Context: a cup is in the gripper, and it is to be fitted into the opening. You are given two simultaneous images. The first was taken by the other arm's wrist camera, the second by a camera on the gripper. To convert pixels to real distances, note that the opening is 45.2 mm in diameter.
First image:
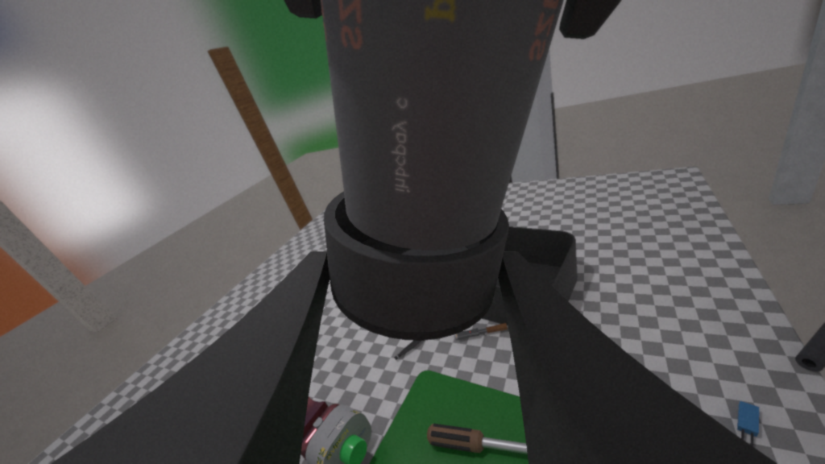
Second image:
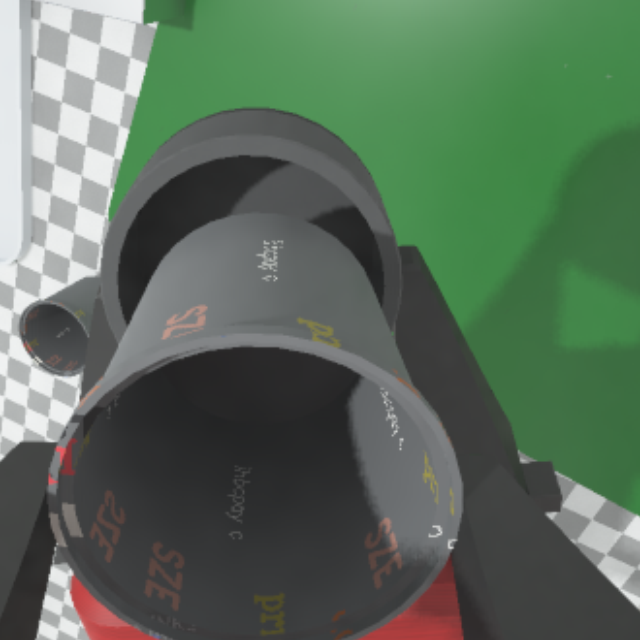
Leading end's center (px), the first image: (422, 206)
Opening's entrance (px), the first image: (416, 210)
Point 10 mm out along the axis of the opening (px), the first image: (418, 177)
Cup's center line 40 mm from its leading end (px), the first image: (437, 28)
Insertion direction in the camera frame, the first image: [-0.05, 0.85, 0.52]
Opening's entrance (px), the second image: (250, 292)
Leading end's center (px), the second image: (260, 327)
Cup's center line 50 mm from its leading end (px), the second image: (254, 517)
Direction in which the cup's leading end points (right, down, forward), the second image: [0.01, -0.54, 0.84]
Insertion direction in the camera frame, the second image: [0.03, -0.51, 0.86]
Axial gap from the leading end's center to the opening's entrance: 0.004 m
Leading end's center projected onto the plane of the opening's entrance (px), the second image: (260, 318)
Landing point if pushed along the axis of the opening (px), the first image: (421, 219)
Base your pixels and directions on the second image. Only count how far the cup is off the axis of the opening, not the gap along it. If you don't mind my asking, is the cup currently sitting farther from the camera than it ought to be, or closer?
farther
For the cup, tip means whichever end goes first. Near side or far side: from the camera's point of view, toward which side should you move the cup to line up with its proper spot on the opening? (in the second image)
Near side
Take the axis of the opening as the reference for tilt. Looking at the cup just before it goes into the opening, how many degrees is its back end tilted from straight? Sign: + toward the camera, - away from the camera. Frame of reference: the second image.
-2°
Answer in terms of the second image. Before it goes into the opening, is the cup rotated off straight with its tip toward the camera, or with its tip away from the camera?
It's rotated with its tip toward the camera.
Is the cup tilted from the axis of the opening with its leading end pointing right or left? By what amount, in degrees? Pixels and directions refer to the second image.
Left, 1°
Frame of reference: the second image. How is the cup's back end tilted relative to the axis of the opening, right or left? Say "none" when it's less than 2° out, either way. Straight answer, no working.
none
